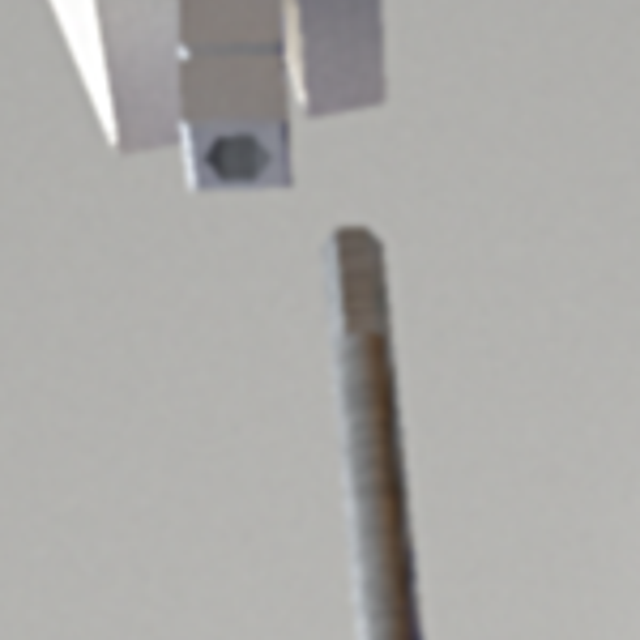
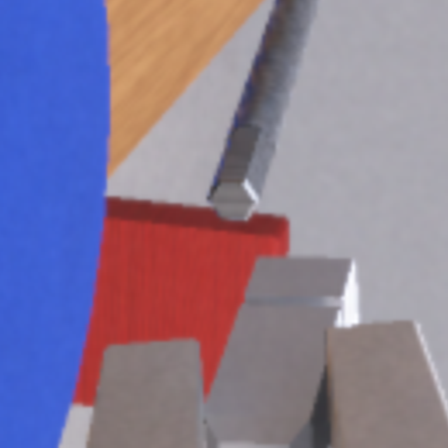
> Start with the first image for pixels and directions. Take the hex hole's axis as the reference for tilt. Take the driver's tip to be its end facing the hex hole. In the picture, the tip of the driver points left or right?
left
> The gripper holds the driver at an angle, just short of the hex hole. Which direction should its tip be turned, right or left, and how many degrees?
Right, 2 degrees
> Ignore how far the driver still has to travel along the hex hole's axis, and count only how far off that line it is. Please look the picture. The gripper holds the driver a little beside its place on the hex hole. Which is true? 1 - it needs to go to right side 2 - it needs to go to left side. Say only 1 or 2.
2
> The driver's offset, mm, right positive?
8.0 mm
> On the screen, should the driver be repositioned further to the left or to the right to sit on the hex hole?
It should be repositioned further to the left.
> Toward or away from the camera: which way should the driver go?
Away from the camera
